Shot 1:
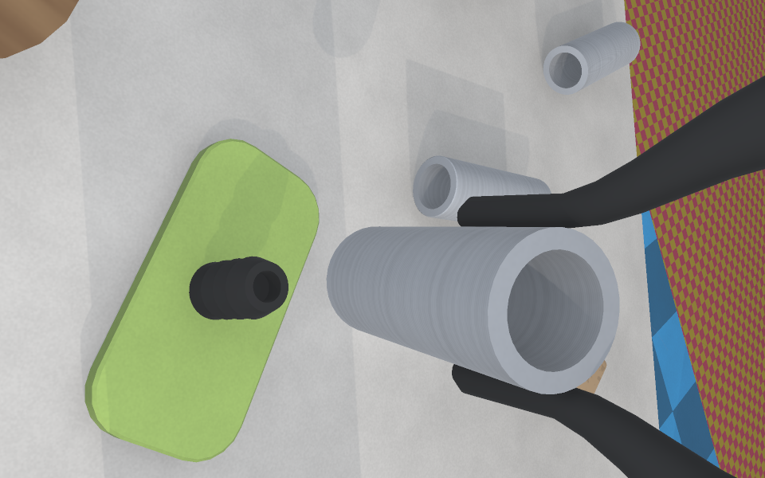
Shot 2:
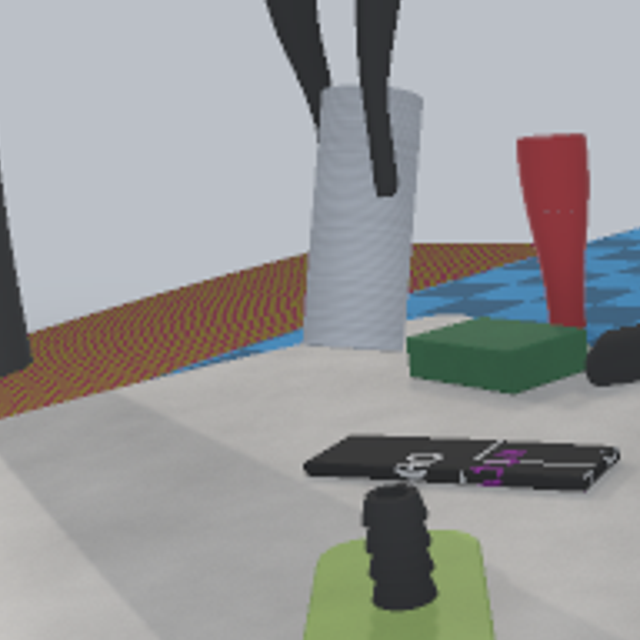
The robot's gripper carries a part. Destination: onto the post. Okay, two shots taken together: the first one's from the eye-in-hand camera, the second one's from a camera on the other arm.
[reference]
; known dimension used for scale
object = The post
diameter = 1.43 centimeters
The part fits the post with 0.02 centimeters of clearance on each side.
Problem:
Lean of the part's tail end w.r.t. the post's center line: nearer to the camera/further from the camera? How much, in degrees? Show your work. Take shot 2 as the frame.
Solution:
If it were straight, the part would be seen about 78° from end-on
It's seen about 91° from end-on
Its tail end leans 91 - 78 = 13° further from the camera, so its leading end points nearer to the camera
Answer: 13° further
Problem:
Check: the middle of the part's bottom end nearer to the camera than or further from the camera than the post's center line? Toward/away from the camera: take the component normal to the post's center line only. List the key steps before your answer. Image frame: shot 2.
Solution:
Shot 2: leading end at (352, 348), post at (391, 492)
Shot 1: leading end at (375, 279), post at (267, 286)
Let g be the gap along the axis, d the offset away from shot 2's camera, and s the offset to the right in shot 2
s ≈ -3.9 mm
In shot 2 it looks 29.6 mm out along the axis: 0.95 g + 0.32 d = 29.6
In shot 1 it looks 0.3 mm across the axis (down is positive): 0.9 d - 0.44 s = 0.3
Solving: g = 31.7 mm, d = -1.6 mm
Answer: nearer
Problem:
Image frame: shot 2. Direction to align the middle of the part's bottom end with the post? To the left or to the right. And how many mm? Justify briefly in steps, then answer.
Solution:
Leading end at (352, 348), post at (391, 492)
Gap along the axis ≈ 31.8 mm
Pushed straight on, it lands at (373, 497)
Its miss has a component of 18.8 px to the left
Scale that way ≈ 4.84 px/mm
Offset = 18.8 / 4.84 = 3.9 mm
Answer: 3.9 mm right
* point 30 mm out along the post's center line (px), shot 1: (352, 279)
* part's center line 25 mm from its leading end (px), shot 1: (443, 291)
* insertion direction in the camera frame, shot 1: [-0.66, 0.10, 0.74]
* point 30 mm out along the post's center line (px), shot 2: (373, 352)
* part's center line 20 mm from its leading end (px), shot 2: (360, 248)
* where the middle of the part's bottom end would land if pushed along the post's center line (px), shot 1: (283, 286)
